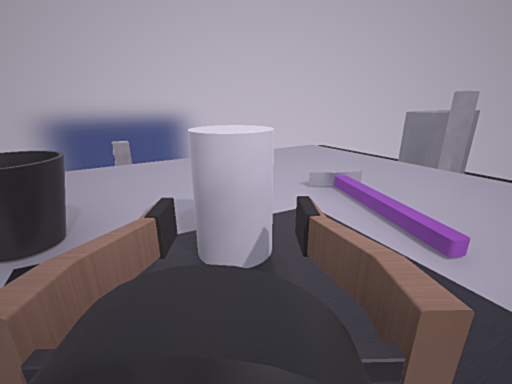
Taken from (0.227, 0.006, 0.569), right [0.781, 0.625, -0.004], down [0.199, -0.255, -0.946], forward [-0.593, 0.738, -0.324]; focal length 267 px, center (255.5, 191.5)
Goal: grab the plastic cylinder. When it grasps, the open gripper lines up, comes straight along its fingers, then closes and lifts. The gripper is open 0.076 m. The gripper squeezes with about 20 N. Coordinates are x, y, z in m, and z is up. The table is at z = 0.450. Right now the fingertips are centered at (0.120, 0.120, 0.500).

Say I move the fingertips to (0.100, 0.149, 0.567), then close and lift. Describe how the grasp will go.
The fingers miss it, and close on air.

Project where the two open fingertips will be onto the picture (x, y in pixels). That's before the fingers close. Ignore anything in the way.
(185, 104) and (297, 103)

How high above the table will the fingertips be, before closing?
0.117 m
